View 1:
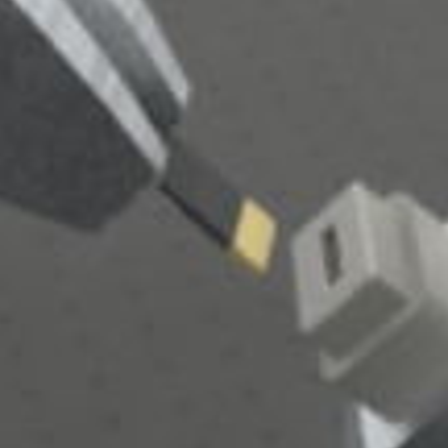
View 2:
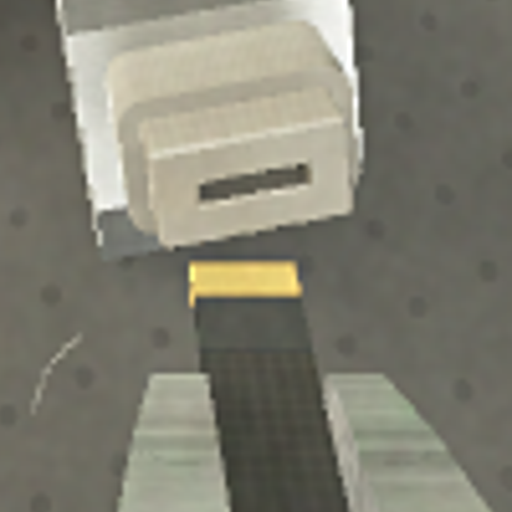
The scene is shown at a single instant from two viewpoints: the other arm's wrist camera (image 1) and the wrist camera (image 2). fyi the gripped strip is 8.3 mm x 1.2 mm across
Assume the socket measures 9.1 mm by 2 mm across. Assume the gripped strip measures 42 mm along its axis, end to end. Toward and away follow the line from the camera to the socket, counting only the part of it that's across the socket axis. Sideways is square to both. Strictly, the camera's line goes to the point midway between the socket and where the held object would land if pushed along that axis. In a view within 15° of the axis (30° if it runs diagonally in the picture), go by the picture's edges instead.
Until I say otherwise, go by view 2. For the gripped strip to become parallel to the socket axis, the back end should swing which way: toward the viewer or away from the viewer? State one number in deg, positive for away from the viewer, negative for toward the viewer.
3
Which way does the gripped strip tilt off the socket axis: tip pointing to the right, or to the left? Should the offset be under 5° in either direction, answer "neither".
right
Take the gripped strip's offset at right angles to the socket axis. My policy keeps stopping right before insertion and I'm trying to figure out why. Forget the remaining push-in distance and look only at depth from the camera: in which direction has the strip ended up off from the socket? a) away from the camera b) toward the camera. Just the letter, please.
a
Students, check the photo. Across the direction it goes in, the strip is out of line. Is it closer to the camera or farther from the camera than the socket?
Farther
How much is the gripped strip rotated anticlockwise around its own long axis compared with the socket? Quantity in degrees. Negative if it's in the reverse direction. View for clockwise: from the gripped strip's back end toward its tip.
-8
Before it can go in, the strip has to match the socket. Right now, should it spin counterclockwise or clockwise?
counterclockwise
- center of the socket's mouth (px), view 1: [328, 255]
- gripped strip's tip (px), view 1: [265, 250]
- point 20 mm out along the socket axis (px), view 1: [173, 134]
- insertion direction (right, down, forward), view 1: [0.76, 0.50, 0.41]
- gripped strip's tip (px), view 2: [241, 268]
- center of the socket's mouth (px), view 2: [254, 185]
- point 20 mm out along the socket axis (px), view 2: [325, 362]
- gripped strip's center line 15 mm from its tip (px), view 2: [265, 409]
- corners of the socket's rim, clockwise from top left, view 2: [199, 186], [307, 165], [309, 185], [202, 206]
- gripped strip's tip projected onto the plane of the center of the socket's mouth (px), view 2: [231, 238]
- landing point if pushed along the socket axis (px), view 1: [293, 271]
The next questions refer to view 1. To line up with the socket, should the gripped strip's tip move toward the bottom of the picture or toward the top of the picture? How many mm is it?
3 mm up
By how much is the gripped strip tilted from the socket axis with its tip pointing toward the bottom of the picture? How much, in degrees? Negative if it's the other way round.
4
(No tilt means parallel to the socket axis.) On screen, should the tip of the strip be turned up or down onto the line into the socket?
up
